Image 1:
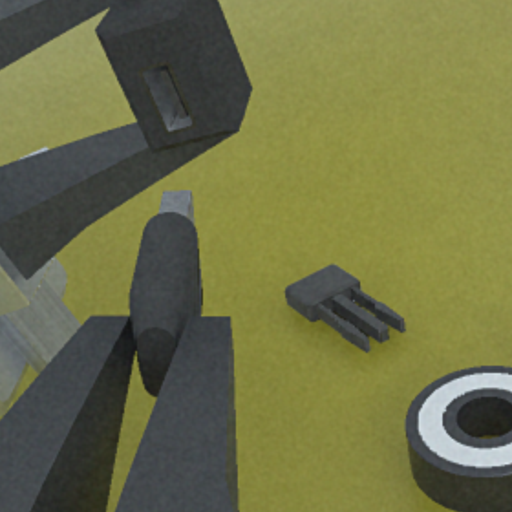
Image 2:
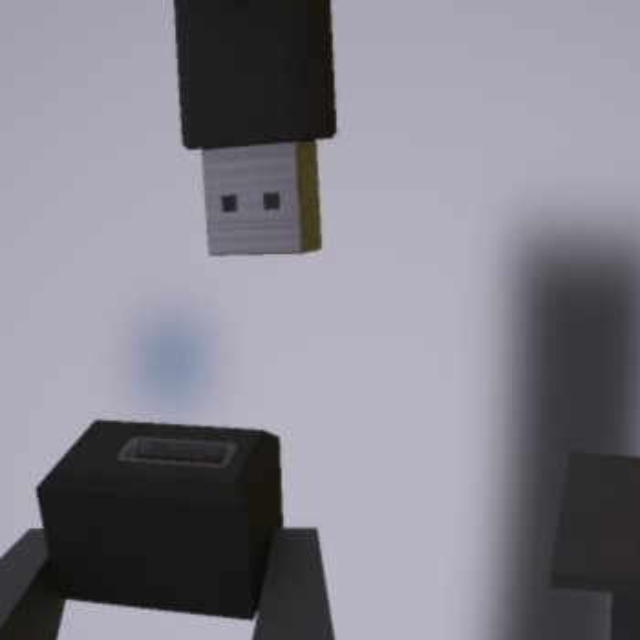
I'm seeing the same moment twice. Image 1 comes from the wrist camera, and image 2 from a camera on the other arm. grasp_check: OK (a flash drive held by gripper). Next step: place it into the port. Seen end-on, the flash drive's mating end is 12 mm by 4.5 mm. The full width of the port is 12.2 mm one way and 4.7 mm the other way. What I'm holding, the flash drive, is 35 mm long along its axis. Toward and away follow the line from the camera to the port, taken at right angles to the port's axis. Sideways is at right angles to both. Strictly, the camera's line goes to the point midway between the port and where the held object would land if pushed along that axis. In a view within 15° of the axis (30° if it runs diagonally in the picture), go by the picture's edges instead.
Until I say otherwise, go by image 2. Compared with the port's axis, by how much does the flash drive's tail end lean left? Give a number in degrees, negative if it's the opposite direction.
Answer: 1.4

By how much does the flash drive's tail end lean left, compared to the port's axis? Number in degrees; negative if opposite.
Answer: 1.4

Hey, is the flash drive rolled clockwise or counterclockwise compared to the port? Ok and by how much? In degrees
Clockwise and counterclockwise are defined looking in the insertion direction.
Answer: Clockwise, 17.1°

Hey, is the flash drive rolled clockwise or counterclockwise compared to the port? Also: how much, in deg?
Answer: Clockwise, 17.1°

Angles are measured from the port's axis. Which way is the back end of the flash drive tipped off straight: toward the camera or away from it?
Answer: The back end is tipped away from the camera.

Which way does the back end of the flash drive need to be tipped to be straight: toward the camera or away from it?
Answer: The back end needs to be tipped toward the camera.

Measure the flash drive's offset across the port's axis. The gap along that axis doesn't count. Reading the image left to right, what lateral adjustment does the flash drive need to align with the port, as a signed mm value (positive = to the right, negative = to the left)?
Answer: -11.2 mm

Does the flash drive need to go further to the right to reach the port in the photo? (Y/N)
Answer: N
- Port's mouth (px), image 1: (167, 98)
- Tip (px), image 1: (180, 224)
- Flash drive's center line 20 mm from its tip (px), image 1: (169, 295)
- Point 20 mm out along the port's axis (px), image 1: (138, 161)
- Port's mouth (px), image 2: (177, 452)
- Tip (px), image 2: (264, 252)
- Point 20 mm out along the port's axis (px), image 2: (163, 289)
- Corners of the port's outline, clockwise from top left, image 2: (135, 440), (231, 446), (220, 464), (122, 457)
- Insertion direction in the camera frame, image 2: [-0.01, 0.84, 0.55]
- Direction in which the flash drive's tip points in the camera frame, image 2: [0.04, 0.92, 0.39]
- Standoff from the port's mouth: 23.5 mm
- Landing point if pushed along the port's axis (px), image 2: (271, 444)
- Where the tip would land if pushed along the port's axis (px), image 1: (208, 145)

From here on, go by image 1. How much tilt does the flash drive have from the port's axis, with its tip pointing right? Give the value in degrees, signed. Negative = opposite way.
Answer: -4.1

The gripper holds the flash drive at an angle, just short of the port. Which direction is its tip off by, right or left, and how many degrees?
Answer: Left, 4.1 degrees

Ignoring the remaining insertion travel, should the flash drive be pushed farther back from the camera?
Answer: No.

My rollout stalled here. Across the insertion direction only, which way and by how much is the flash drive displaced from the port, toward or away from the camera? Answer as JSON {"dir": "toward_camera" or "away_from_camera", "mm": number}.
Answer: {"dir": "away_from_camera", "mm": 5.8}
